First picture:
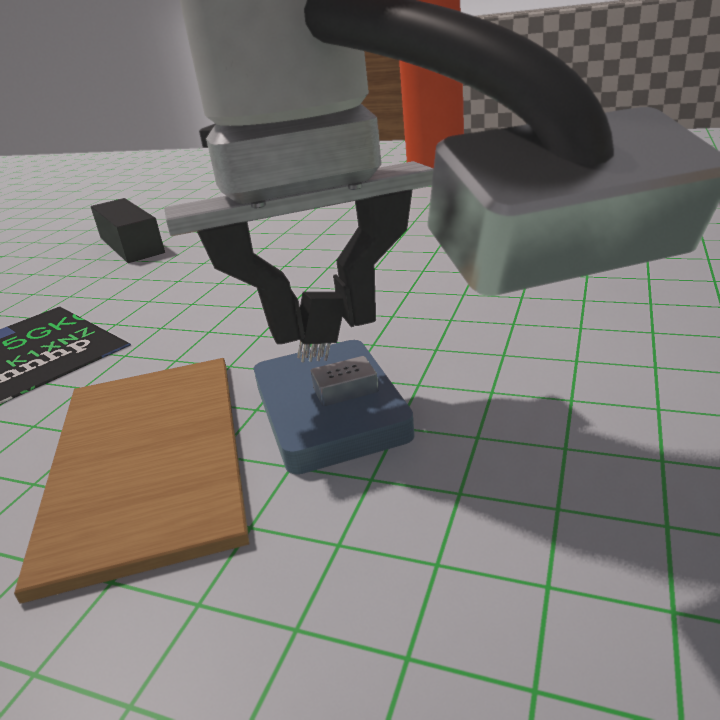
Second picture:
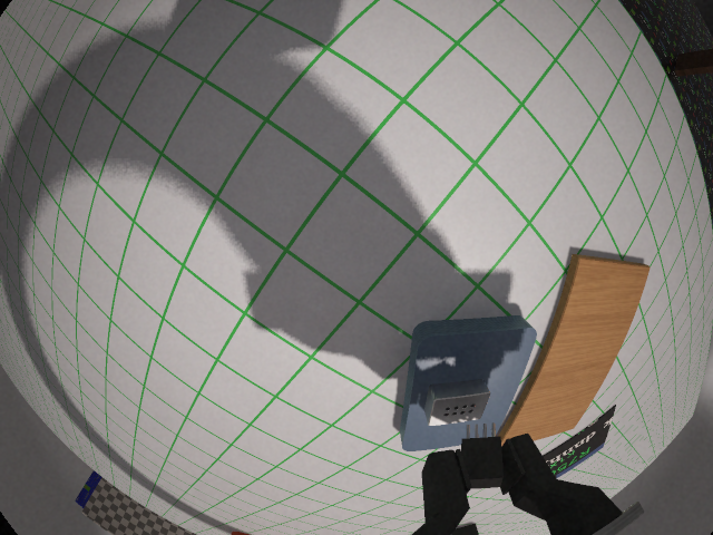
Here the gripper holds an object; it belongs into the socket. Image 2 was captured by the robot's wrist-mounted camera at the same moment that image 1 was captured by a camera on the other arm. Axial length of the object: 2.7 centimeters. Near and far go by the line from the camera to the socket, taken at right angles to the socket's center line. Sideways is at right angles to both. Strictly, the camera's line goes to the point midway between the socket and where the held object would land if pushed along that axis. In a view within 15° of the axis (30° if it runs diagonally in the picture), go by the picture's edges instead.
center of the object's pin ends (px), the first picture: [312, 358]
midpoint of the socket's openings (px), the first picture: [343, 371]
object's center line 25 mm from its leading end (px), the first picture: [323, 300]
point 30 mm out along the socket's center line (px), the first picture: [333, 302]
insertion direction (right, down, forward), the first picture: [0.11, 0.86, 0.49]
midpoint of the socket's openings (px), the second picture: [459, 410]
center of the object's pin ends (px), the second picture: [480, 427]
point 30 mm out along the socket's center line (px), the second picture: [483, 473]
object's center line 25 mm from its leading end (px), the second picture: [480, 478]
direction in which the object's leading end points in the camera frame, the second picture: [0.29, -0.28, 0.91]
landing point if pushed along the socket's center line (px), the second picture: [477, 420]
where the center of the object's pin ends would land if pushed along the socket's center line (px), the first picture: [313, 367]

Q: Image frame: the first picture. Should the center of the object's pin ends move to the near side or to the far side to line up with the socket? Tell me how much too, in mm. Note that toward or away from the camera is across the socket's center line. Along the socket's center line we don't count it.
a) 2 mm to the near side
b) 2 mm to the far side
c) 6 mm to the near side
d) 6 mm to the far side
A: c

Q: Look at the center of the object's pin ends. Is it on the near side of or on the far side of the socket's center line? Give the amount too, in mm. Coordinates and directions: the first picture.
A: far side, 6 mm

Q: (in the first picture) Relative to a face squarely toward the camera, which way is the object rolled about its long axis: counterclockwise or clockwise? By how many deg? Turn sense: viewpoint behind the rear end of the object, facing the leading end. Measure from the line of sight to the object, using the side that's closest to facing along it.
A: counterclockwise, 31 degrees

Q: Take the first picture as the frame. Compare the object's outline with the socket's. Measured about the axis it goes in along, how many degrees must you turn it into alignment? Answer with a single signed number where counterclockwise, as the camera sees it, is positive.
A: -13 degrees

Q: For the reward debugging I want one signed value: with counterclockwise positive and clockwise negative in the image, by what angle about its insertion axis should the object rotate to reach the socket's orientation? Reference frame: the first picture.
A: -13°

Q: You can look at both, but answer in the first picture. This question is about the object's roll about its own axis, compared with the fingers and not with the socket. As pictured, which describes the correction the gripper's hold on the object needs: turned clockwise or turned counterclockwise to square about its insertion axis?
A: It needs to be turned clockwise.

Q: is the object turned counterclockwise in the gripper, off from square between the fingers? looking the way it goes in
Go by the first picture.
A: yes

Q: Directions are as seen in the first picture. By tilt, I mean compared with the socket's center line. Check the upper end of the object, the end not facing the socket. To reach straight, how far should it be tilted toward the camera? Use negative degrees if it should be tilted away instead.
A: 3°

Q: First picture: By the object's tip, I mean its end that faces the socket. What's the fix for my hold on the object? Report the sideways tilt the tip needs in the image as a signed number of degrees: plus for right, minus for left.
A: 18°

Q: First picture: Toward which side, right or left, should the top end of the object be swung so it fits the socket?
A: left

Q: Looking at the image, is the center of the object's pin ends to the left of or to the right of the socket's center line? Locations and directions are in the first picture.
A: left

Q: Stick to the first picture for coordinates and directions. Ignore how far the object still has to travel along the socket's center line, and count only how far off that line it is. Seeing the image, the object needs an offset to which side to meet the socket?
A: The right

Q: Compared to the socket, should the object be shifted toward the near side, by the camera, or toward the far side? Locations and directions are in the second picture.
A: Toward the near side, 12 mm.
